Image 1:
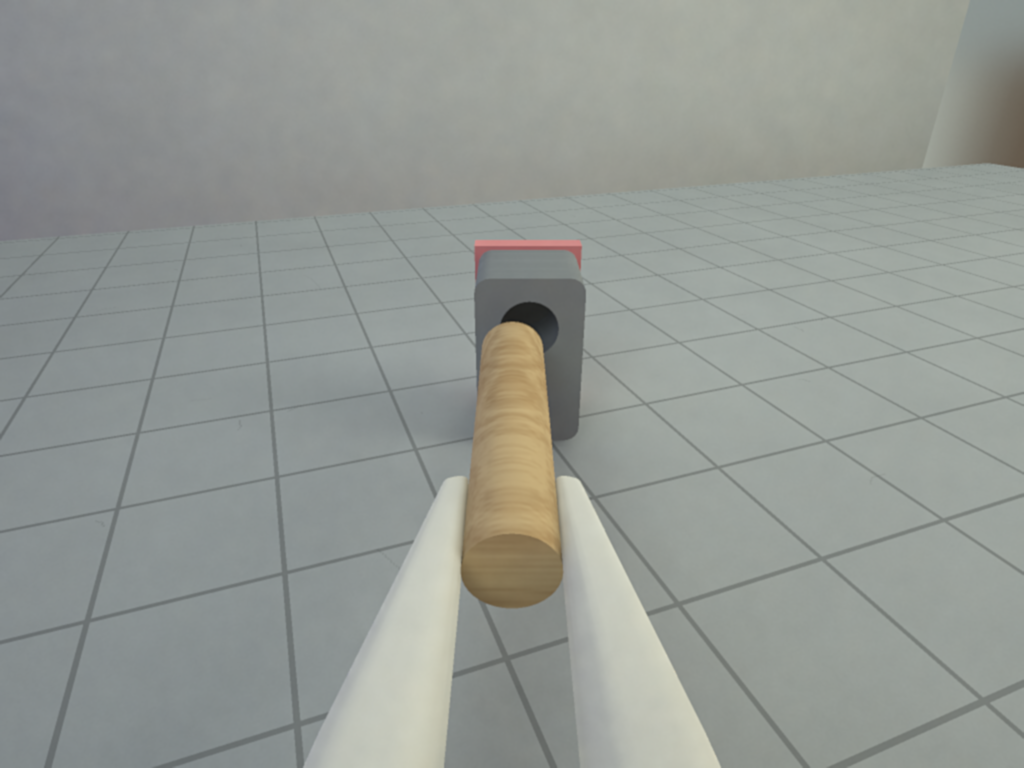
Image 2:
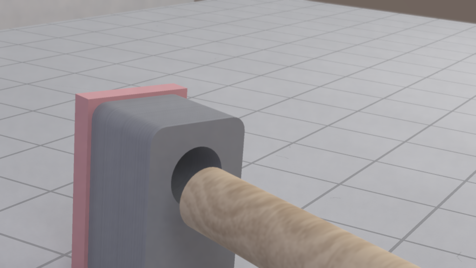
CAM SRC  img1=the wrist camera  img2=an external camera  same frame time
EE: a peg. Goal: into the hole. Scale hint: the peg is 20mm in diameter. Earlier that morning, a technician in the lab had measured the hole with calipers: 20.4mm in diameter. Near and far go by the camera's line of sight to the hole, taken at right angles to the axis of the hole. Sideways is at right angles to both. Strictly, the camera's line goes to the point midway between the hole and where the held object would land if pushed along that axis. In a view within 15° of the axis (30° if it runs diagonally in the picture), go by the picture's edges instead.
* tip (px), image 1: x=512, y=350
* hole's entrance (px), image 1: x=529, y=329
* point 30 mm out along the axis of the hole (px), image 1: x=531, y=368
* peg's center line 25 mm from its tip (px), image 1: x=512, y=387
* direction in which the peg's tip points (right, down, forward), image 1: [0.00, -0.49, 0.87]
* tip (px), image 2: x=206, y=198
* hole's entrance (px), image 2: x=196, y=177
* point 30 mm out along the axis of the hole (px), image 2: x=259, y=206
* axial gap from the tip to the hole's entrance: 12.3 mm
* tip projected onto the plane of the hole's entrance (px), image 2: x=181, y=186
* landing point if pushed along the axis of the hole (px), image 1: x=512, y=335
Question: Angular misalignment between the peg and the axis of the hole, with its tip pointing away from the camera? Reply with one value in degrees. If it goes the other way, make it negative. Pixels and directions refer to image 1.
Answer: -2
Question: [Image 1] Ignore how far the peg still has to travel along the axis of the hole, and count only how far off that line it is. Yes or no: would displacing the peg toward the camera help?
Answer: Yes
